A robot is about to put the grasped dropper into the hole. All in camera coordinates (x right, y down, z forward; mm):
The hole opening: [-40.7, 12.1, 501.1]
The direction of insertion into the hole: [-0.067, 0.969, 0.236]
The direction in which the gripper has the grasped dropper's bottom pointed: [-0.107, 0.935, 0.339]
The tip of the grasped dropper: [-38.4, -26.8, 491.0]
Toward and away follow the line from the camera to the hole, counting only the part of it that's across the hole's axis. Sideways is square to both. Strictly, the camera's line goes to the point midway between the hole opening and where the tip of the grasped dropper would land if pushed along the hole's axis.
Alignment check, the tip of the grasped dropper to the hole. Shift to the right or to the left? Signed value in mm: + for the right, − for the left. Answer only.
0.4

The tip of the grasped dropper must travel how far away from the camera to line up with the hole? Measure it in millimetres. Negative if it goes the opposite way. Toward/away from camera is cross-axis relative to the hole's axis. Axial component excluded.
0.5

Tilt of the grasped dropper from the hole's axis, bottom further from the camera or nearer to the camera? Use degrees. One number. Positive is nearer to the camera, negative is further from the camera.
-6

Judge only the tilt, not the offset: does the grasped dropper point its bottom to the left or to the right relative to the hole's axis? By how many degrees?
2° left
